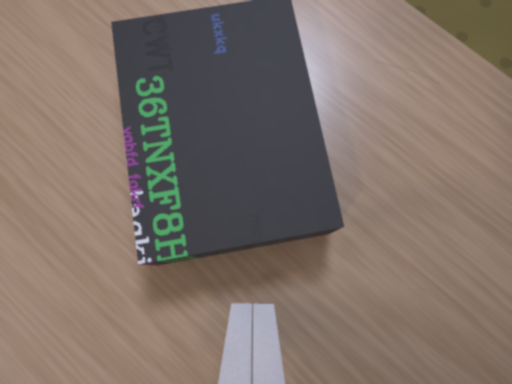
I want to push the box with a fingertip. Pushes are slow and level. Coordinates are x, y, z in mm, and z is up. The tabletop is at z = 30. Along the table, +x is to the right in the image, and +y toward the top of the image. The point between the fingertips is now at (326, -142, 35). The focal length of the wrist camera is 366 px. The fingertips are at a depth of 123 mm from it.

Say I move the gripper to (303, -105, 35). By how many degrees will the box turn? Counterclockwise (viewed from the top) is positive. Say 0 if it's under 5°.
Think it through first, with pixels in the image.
The push goes from (252, 319) to (187, 210).
In the image, it goes mostly up.
The center of mass is at (223, 131). Projected to the push's height, it's at (224, 137).
The push's line passes left of the center of mass.
Pushing up, left of the center of mass, turns it clockwise.
Answer: -17

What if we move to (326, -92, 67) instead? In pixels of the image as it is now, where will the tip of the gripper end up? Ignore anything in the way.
(252, 145)
